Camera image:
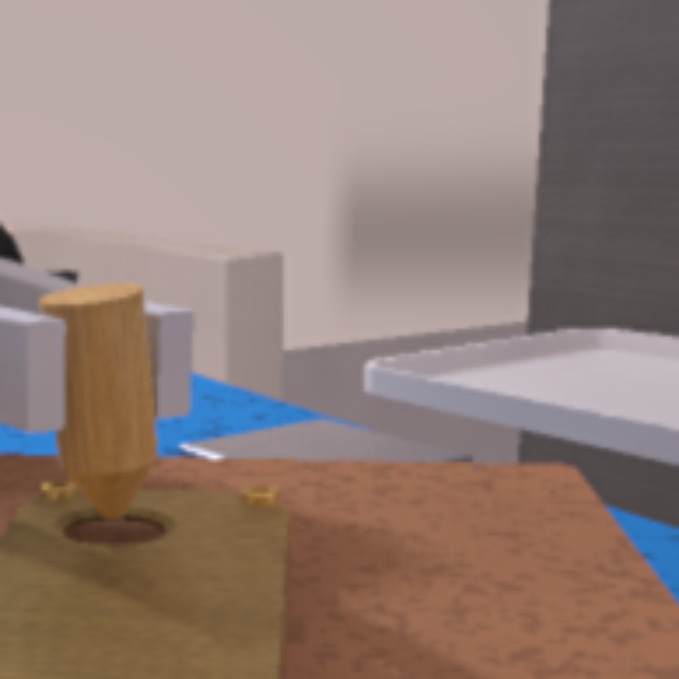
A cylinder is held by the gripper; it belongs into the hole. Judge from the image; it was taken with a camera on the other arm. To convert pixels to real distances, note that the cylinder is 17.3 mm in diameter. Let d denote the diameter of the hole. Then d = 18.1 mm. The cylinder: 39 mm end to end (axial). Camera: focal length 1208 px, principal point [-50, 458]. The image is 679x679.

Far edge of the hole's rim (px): [113, 509]
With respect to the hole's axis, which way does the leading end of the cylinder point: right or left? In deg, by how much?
4 deg right
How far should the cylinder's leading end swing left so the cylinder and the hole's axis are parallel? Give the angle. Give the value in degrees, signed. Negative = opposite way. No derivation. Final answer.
4
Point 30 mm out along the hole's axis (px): [110, 357]
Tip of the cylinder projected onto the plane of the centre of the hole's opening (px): [114, 524]
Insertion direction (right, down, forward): [0.05, 0.97, 0.25]
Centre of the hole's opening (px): [114, 524]
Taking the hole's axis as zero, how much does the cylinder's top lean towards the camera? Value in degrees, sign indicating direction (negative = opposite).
2
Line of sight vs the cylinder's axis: 70 deg
